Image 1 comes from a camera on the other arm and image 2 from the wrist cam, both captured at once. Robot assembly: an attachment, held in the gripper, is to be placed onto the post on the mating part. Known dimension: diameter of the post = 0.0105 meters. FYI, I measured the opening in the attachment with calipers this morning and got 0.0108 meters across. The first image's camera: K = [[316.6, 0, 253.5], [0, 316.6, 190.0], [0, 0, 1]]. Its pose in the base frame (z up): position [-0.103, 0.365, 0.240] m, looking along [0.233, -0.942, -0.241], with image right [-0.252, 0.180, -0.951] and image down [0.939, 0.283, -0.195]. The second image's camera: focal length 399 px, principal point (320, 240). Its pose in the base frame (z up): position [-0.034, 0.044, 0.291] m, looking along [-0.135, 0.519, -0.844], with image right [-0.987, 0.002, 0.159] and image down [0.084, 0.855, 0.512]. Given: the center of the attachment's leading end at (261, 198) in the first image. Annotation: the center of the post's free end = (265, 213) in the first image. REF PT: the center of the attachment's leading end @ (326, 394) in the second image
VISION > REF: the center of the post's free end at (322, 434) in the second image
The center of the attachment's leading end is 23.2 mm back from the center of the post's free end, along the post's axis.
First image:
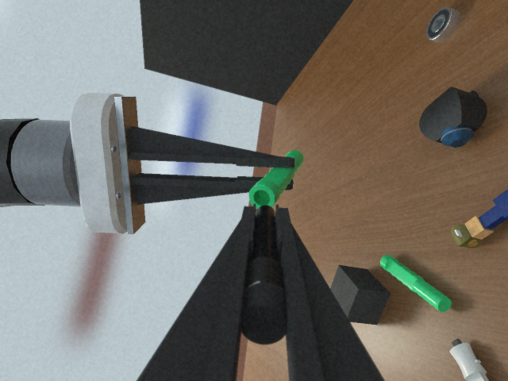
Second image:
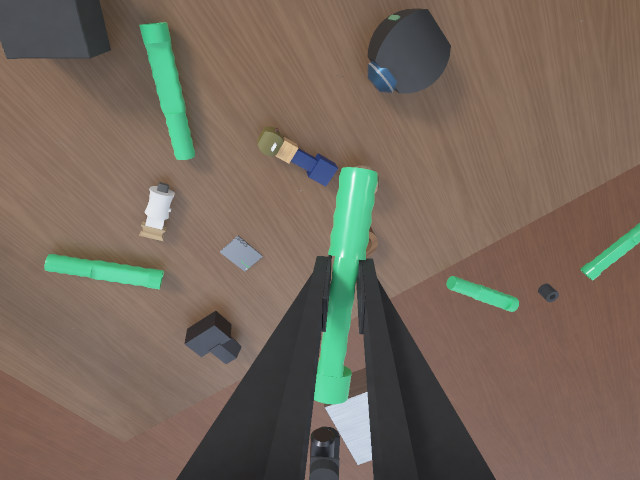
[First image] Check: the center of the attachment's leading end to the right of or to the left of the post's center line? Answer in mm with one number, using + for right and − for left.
-2.5

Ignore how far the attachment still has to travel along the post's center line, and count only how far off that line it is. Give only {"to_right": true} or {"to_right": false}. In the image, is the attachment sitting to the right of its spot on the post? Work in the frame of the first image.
{"to_right": false}

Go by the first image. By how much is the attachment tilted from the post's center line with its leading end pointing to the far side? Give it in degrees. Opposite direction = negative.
6

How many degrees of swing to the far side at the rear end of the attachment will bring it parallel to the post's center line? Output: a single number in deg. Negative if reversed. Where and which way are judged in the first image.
6

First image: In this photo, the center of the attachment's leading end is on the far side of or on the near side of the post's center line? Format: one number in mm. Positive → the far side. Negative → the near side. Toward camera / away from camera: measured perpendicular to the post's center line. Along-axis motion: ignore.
-1.0
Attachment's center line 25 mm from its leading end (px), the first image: (273, 184)
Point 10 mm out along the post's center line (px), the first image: (265, 206)
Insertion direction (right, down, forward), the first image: [-0.04, 0.30, -0.95]
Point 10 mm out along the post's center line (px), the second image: (323, 416)
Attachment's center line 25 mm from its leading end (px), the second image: (335, 334)
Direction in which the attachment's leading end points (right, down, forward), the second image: [-0.14, 0.99, 0.02]
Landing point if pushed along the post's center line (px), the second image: (324, 439)
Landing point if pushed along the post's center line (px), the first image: (261, 211)

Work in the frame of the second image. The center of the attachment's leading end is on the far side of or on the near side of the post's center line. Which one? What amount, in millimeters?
2.5 mm to the near side
